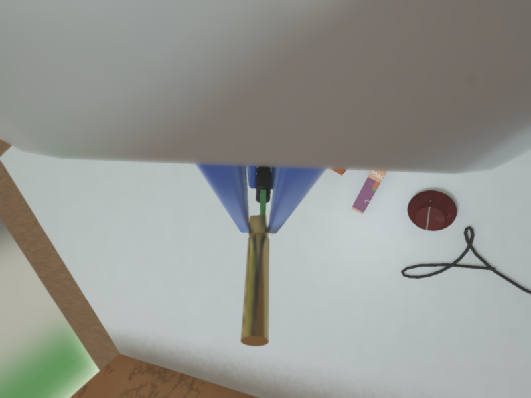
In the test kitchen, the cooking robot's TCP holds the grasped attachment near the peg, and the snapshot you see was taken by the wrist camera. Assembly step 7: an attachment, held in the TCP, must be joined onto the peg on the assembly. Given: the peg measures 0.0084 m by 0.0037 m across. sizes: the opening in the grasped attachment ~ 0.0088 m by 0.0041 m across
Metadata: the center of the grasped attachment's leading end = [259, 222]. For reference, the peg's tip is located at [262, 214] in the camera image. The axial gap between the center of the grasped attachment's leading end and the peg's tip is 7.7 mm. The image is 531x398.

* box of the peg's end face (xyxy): [259, 208, 266, 219]
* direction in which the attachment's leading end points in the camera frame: [0.01, -0.73, 0.68]
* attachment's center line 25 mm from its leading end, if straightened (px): [258, 254]
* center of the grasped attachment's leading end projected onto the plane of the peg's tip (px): [259, 214]
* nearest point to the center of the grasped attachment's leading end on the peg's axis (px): [262, 222]

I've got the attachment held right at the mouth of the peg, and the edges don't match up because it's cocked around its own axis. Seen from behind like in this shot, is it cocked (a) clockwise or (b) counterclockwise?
b

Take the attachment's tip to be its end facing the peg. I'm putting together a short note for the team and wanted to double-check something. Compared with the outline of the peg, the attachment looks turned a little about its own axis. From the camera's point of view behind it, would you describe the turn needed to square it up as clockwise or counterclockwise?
Clockwise

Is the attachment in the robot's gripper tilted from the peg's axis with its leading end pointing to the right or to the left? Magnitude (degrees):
0°

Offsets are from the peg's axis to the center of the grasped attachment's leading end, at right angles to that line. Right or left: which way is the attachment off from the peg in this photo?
It's off to the left.

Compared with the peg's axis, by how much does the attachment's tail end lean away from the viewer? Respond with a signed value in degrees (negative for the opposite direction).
9

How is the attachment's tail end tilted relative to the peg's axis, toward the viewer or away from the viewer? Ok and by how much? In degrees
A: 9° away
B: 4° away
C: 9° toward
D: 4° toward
A

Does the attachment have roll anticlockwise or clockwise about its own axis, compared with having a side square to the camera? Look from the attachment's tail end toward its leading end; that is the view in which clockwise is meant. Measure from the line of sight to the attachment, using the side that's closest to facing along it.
anticlockwise

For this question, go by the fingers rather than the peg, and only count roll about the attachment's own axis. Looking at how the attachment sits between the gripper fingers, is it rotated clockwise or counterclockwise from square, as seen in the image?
Counterclockwise

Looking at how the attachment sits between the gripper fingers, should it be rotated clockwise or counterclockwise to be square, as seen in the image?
Clockwise
